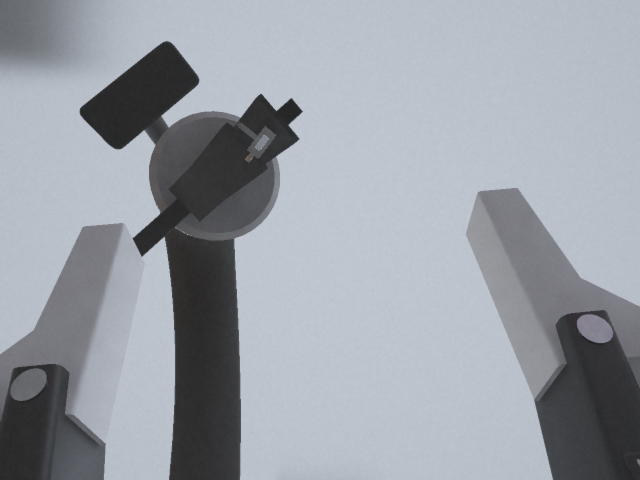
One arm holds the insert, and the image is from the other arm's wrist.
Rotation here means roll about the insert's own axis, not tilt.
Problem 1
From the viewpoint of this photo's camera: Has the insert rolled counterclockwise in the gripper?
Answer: yes
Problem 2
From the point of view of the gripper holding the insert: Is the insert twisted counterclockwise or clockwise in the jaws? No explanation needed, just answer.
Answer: clockwise
